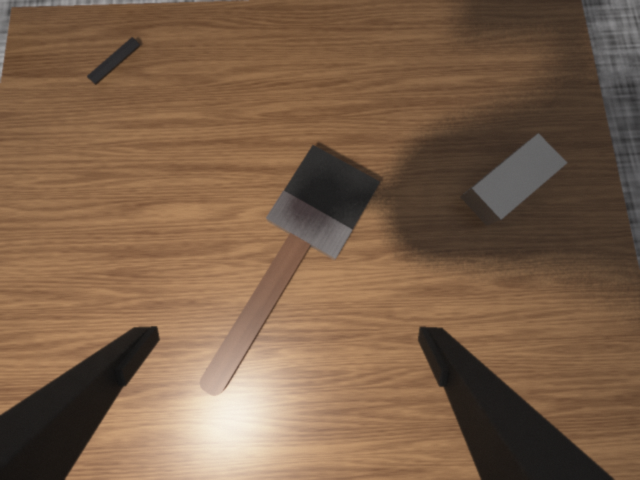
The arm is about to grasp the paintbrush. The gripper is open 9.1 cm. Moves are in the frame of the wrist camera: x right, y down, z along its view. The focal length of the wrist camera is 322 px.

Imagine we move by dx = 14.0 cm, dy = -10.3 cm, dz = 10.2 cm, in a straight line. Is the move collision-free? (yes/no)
yes

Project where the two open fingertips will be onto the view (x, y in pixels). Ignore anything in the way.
(445, 133) and (580, 134)

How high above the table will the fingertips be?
5.5 cm
